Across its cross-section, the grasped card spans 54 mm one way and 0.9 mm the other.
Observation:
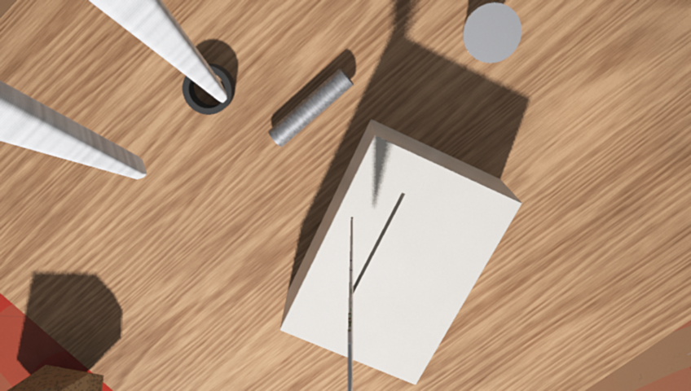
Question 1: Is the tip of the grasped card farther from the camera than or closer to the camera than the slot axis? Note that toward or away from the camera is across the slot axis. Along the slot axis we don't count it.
closer

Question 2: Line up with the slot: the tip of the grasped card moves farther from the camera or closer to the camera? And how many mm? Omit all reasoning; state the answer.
3 mm farther

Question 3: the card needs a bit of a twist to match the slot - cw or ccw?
cw

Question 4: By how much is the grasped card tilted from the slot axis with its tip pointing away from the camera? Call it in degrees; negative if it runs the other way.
-1

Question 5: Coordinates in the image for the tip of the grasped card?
(352, 280)

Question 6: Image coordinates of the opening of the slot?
(376, 244)

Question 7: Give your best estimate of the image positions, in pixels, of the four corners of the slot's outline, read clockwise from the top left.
(401, 193), (404, 194), (353, 293), (350, 291)

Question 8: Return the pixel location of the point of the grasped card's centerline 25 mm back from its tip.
(351, 313)

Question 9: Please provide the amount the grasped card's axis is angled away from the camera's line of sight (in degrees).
27

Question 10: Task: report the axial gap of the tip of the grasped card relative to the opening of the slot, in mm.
41

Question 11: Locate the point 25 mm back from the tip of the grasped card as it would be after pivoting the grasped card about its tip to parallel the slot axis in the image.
(352, 311)

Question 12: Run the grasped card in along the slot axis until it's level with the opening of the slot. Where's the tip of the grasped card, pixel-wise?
(350, 241)

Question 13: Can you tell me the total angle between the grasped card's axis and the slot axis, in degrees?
2
